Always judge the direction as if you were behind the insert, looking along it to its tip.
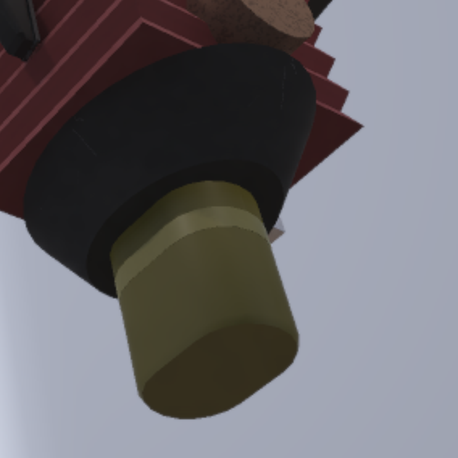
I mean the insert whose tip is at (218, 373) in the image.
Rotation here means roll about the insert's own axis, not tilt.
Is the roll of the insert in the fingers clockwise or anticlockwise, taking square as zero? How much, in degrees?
Anticlockwise, 6 deg

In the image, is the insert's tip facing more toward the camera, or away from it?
Toward
